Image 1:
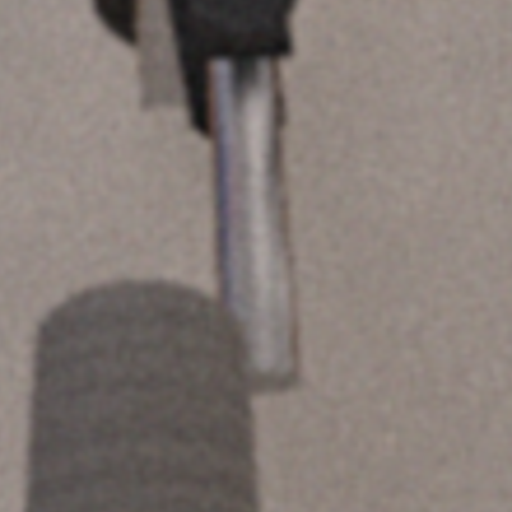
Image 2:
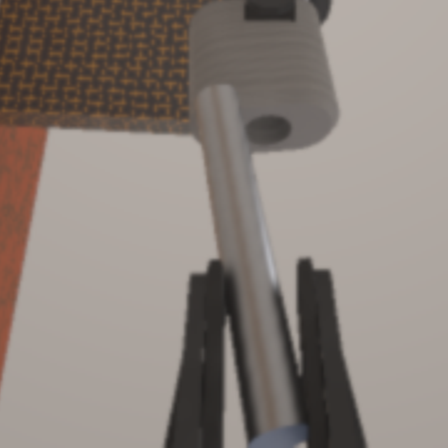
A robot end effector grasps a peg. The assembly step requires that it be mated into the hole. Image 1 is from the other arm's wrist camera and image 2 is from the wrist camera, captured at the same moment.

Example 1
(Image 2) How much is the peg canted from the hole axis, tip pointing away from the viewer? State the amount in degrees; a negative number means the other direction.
1
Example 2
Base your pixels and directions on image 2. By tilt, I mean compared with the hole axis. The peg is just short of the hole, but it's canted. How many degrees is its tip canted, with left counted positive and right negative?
+7°
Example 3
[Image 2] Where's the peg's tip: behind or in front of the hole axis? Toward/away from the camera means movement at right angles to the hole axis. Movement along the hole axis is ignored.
In front
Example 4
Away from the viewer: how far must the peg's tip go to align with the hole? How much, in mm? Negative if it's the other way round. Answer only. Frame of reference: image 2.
9.6
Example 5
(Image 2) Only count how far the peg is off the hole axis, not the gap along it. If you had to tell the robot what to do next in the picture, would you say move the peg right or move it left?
I'd say move it right.
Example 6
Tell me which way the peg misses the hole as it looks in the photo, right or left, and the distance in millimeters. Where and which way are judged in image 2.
Left, 7.4 millimeters
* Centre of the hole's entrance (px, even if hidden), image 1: (139, 346)
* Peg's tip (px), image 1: (260, 382)
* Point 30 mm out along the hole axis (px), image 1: (137, 23)
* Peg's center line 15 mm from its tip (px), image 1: (249, 197)
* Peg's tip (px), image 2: (216, 99)
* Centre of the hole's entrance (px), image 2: (267, 130)
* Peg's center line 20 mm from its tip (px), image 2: (242, 236)
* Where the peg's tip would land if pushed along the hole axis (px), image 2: (216, 96)
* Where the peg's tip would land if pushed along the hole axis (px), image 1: (260, 389)
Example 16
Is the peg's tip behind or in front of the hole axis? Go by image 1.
Behind
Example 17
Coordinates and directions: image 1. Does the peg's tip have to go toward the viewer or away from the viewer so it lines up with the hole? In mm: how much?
8.0 mm toward
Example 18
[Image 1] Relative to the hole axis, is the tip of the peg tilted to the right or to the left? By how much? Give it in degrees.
1° left
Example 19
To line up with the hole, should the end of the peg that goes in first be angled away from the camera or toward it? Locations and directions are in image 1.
toward
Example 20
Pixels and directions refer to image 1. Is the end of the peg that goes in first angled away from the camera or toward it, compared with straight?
away
